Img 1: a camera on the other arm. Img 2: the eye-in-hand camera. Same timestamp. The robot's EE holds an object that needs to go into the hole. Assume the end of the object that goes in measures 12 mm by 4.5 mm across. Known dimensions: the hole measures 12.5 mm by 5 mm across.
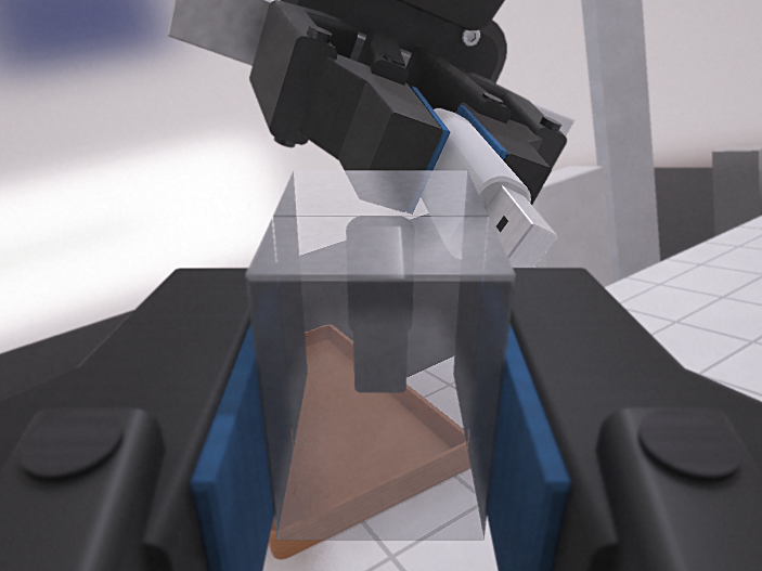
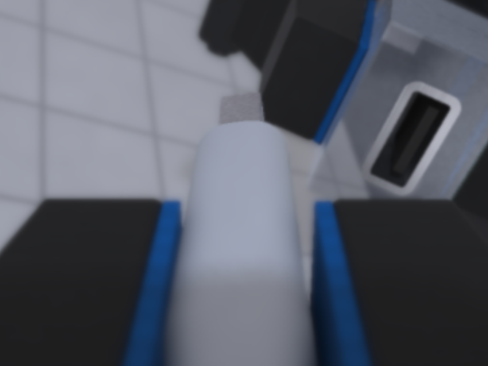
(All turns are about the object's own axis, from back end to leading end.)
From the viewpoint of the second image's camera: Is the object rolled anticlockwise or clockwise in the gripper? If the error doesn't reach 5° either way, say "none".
Anticlockwise
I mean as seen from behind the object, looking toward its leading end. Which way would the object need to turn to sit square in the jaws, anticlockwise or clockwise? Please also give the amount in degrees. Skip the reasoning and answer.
Clockwise, 8°
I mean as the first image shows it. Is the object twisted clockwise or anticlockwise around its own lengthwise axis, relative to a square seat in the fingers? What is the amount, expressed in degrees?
Clockwise, 8°
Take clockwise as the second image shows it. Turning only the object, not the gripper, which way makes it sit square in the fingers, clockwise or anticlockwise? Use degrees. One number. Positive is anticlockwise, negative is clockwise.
-8
